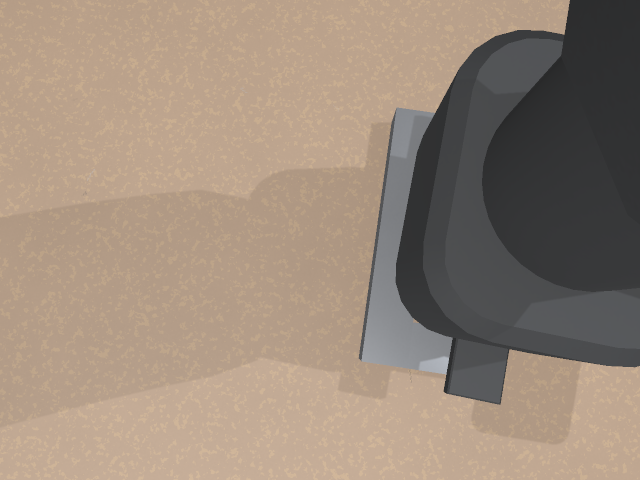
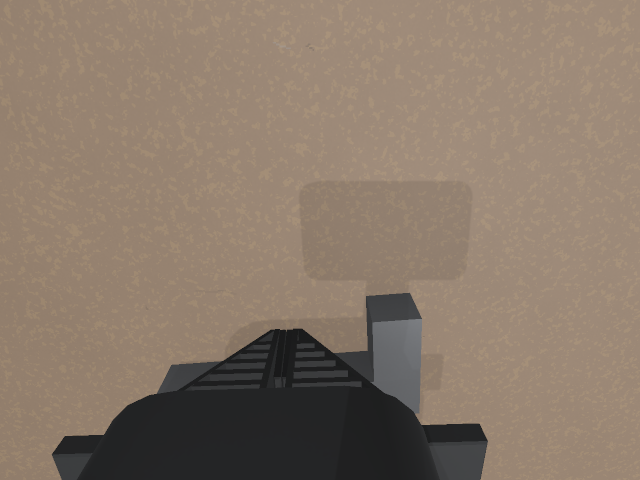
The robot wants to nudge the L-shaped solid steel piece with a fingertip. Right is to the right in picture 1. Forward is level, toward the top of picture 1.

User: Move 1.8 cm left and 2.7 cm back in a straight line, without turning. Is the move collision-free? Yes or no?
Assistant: No
